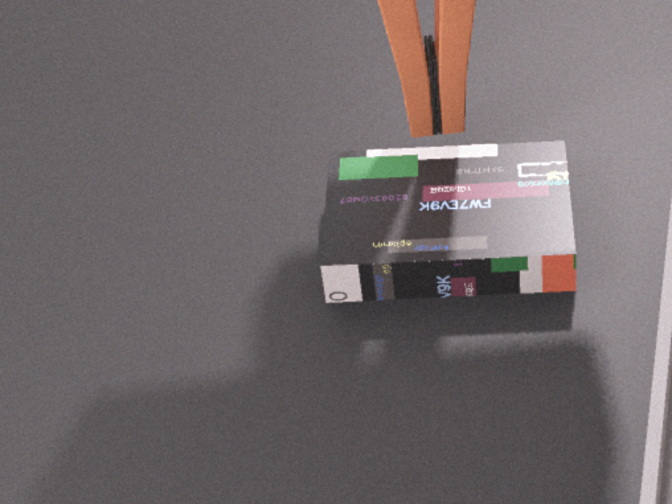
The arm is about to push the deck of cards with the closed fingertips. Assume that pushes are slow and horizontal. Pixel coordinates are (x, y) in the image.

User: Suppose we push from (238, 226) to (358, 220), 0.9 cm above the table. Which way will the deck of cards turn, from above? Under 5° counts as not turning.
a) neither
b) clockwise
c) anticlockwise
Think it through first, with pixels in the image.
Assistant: In the image, it goes mostly right.
The center of mass is at (449, 219).
The push's line passes through the center of mass.
Pushing right, through the center of mass, slides it with almost no turn.
Answer: a
